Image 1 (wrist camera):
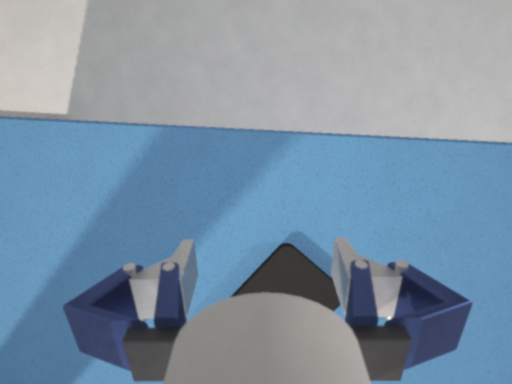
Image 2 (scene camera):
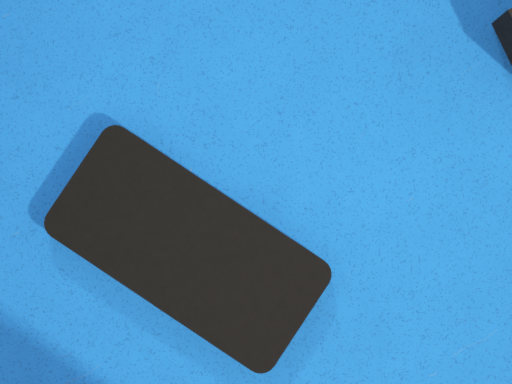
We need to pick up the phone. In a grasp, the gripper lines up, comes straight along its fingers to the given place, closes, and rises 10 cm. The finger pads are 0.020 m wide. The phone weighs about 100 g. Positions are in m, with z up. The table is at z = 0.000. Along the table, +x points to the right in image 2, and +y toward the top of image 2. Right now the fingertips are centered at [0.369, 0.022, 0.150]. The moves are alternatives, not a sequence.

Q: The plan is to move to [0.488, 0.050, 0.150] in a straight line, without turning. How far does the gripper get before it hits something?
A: All the way

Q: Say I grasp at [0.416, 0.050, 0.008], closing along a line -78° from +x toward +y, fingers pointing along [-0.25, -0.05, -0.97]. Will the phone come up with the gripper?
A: No

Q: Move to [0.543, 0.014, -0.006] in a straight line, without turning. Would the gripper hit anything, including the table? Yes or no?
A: Yes

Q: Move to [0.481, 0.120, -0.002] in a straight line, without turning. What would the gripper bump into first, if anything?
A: The phone

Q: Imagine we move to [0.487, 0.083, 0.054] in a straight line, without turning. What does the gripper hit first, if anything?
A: Nothing
